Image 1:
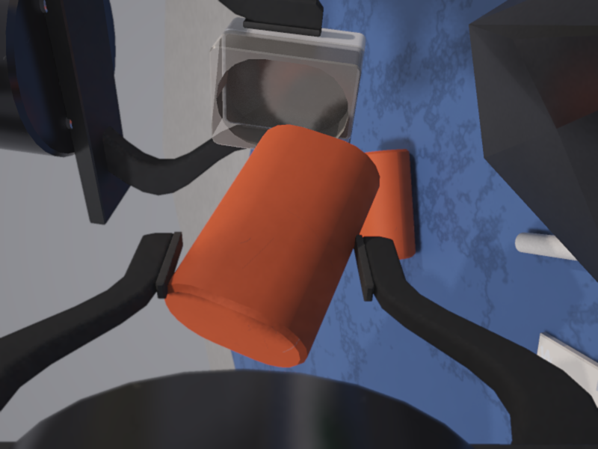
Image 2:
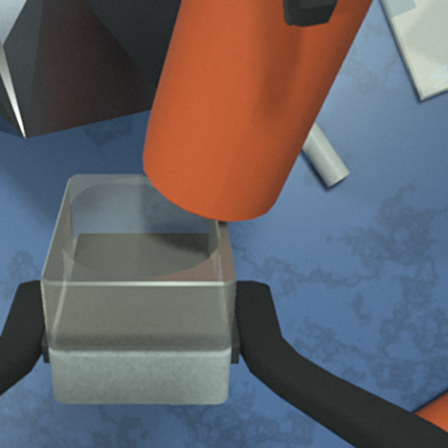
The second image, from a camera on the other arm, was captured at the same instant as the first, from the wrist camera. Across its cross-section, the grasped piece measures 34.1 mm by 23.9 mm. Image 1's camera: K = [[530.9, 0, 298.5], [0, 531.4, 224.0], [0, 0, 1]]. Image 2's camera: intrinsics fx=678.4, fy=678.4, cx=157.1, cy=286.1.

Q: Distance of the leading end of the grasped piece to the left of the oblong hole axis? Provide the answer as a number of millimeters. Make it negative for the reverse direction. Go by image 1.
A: -14.0

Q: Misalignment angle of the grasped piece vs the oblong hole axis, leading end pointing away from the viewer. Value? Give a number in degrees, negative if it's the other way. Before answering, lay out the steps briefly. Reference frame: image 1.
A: Leading end at (320, 163)
50 mm back along its center line: (237, 319)
If it were straight, that would be at (290, 298)
The difference has a component of 45.5 px away from the viewer
At about 3.24 px/mm, that's 45.5 / 3.24 = 14.0 mm
Its back end leans asin(14.0 / 50) = 16° that way, so its leading end points toward the viewer
Final answer: -16

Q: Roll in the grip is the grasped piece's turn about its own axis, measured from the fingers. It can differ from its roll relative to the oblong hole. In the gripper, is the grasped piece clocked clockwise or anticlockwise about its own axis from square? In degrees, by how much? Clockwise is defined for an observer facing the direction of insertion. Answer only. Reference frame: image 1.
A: clockwise, 1°

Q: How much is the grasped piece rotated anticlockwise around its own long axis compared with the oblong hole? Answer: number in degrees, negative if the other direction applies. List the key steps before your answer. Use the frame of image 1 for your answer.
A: Across its leading end, its midline runs from (267, 145) to (375, 181)
Matched to the oblong hole, that would run from (267, 146) to (376, 180)
So it's rolled about 2° clockwise
Final answer: -2

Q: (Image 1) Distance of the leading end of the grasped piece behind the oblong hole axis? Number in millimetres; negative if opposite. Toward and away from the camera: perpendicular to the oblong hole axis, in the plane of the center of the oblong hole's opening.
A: 9.4

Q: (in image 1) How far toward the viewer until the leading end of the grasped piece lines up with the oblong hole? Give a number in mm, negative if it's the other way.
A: 9.4

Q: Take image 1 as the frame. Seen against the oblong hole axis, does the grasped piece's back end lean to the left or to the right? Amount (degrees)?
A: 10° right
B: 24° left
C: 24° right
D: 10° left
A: D

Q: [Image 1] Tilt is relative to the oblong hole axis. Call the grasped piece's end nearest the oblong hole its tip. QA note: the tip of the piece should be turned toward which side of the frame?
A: Left
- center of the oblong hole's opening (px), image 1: (281, 107)
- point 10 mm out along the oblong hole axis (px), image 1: (274, 125)
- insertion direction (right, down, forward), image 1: [0.15, -0.62, 0.77]
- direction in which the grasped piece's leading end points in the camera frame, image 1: [0.38, -0.74, 0.56]
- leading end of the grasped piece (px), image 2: (209, 161)
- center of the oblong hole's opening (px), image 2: (141, 220)
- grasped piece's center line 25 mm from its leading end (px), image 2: (259, 28)
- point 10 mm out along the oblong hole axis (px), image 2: (140, 163)
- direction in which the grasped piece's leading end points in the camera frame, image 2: [-0.24, 0.67, 0.70]
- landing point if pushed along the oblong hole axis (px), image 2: (208, 189)
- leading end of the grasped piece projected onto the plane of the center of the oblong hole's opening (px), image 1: (322, 152)

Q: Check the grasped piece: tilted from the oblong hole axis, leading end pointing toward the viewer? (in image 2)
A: no

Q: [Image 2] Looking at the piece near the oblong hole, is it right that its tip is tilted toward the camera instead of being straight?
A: No
